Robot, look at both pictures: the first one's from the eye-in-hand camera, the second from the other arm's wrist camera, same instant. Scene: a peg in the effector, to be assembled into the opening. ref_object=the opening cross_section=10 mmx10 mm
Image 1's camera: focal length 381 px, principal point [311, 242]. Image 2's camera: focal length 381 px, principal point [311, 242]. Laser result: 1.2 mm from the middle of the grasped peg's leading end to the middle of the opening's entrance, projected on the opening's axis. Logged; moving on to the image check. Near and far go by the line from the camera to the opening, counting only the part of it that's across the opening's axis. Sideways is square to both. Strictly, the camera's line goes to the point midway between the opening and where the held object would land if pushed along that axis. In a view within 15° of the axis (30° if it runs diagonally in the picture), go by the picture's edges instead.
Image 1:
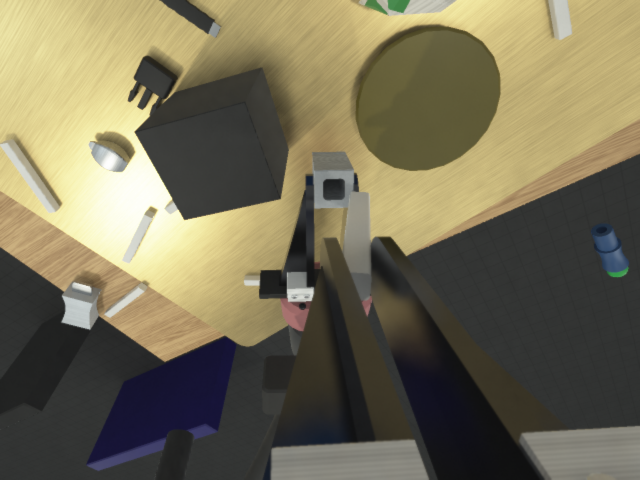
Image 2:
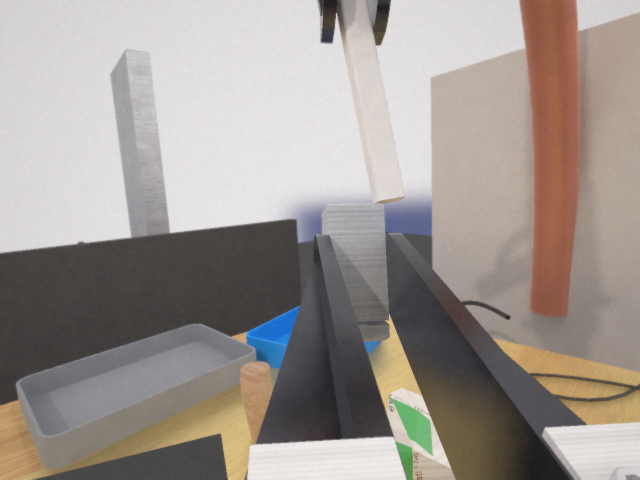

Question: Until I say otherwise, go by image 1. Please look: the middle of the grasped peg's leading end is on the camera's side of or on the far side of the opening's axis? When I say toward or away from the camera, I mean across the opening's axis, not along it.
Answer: far side
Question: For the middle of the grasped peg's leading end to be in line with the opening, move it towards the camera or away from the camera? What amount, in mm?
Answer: towards, 9.0 mm
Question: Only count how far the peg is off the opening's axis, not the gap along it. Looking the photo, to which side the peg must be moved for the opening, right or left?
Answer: Left
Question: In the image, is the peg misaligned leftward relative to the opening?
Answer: No
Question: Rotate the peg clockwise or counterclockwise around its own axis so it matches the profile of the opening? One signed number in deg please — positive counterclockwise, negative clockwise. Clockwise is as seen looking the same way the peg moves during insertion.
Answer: 2
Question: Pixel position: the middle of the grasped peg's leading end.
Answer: [359, 201]
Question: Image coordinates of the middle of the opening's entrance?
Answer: [334, 189]
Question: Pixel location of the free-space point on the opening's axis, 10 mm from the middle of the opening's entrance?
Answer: [335, 196]
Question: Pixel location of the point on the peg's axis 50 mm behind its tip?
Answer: [356, 249]
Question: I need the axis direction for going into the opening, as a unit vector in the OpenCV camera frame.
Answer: [-0.02, -0.41, 0.91]
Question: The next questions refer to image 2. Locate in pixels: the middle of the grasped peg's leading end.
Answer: [389, 200]
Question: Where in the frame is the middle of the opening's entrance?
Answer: [350, 208]
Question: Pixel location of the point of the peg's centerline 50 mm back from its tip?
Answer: [360, 52]
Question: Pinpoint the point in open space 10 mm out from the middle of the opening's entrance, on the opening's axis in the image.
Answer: [349, 178]
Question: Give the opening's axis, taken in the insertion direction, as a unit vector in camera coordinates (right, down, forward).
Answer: [0.03, 1.00, -0.08]
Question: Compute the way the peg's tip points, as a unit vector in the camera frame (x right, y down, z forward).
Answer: [0.18, 0.98, -0.06]
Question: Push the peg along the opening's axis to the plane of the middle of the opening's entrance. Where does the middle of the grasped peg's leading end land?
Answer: [389, 204]
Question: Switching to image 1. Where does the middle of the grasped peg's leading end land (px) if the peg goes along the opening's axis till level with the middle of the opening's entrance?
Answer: [358, 200]
